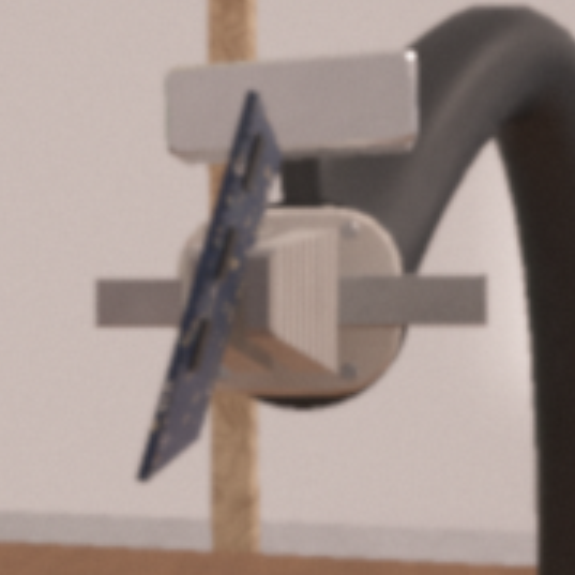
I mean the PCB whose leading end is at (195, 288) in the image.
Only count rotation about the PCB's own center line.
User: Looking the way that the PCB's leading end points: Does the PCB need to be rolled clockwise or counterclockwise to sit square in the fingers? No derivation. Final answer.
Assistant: clockwise
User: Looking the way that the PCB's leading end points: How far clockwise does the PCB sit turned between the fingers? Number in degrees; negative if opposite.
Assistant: -16.3
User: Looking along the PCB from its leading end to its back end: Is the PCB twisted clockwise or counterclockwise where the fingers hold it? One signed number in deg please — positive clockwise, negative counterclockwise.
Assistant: 16.3
